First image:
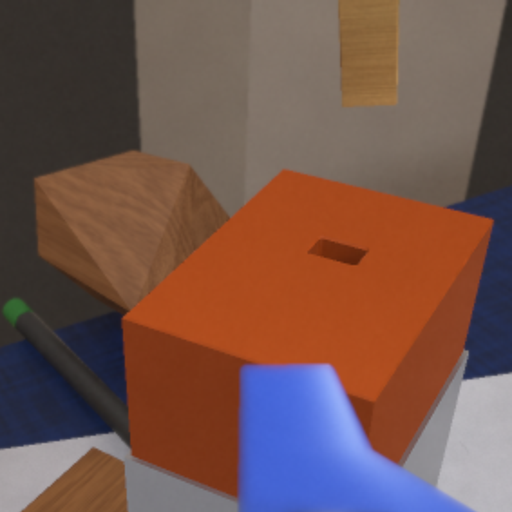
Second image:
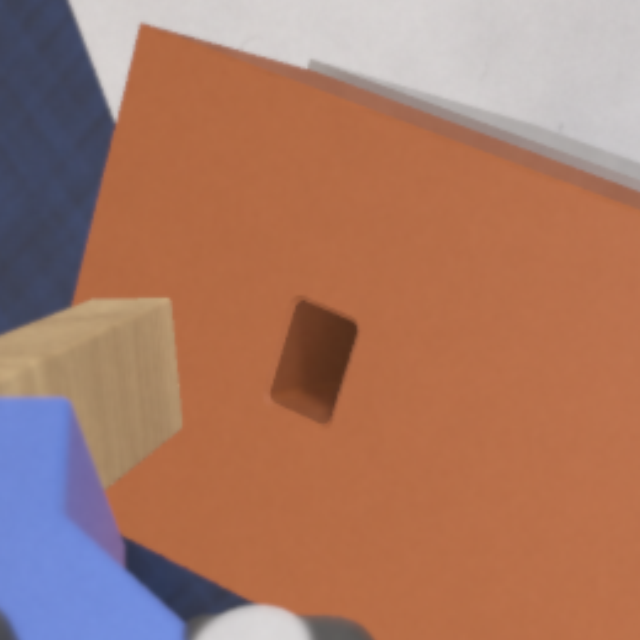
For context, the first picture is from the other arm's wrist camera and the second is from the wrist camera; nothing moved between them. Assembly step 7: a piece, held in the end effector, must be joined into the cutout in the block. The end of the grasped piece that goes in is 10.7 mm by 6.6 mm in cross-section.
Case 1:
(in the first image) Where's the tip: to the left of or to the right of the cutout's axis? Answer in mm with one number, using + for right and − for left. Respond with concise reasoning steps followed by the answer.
Tip at [369, 95], cutout at [337, 249]
Gap along the axis ≈ 39.2 mm
Pushed straight in, it lands at [349, 264]
Its miss has a component of 13.1 px right
Scale that way ≈ 4.34 px/mm
Offset = 13.1 / 4.34 = 3.0 mm
=> 3.0
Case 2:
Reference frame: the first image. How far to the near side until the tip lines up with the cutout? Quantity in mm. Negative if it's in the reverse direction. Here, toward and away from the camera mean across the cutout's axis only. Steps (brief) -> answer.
The first image: tip at [369, 95], cutout at [337, 249]
The second image: tip at [137, 365], cutout at [310, 363]
Let g be the gap along the axis, d the offset away from the first image's camera, and s the offset to the right in the first image
s ≈ 3.0 mm
In the first image it looks 30.9 mm out along the axis: 0.86 g + 0.5 d = 30.9
In the second image it looks 13.7 mm out along the axis: 0.49 g + 0.86 d - 0.15 s = 13.7
Solving: g = 39.4 mm, d = -6.0 mm
=> -6.0
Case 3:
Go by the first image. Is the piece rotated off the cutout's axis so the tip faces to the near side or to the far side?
Far side
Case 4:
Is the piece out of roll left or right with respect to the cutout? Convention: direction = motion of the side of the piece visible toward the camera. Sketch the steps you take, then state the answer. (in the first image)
Across its tip, its midline runs from [342, 96] to [397, 93]
Matched to the cutout, that would run from [345, 90] to [395, 99]
So it's rolled about 20° right
=> Right
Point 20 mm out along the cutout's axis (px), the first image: [346, 170]
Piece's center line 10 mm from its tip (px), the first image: [369, 51]
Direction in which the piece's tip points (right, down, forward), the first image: [0.17, 0.53, 0.83]
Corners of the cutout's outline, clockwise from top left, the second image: [295, 297], [357, 324], [325, 427], [265, 400]
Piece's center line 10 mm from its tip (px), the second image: [91, 391]
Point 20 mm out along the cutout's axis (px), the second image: [209, 378]
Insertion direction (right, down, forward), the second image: [0.36, -0.17, 0.92]
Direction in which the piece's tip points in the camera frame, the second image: [0.07, -0.29, 0.95]
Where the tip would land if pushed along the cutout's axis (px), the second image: [358, 337]
